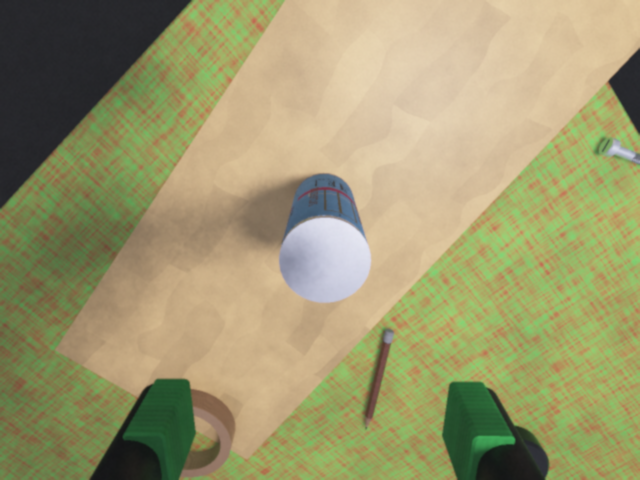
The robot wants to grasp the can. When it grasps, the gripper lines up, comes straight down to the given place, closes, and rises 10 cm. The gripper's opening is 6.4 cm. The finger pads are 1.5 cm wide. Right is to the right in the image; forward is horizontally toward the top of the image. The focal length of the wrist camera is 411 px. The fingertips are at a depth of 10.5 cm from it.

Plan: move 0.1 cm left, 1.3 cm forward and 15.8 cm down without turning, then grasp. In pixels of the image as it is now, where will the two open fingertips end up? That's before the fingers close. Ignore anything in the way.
[266, 201] and [371, 202]

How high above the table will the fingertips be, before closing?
11.1 cm

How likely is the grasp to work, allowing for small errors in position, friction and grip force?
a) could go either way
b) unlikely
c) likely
b

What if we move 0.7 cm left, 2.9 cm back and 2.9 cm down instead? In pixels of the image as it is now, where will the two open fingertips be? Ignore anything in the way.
[206, 414] and [392, 416]

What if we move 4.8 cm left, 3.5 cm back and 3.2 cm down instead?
[96, 421] and [275, 422]
